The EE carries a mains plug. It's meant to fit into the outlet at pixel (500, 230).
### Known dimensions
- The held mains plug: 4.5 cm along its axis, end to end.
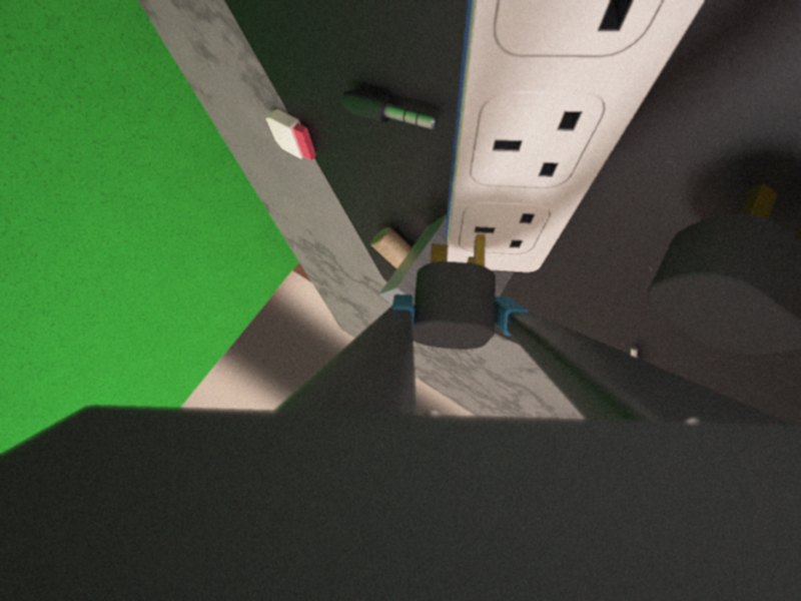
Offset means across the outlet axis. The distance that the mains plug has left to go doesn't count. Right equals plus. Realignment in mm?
20.8 mm
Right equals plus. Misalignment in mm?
-20.8 mm
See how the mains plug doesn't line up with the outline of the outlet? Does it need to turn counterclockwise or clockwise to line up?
counterclockwise
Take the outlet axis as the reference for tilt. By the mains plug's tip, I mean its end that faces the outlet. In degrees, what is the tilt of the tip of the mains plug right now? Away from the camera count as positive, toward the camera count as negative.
-2°
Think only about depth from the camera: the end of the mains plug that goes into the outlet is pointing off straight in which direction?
Toward the camera
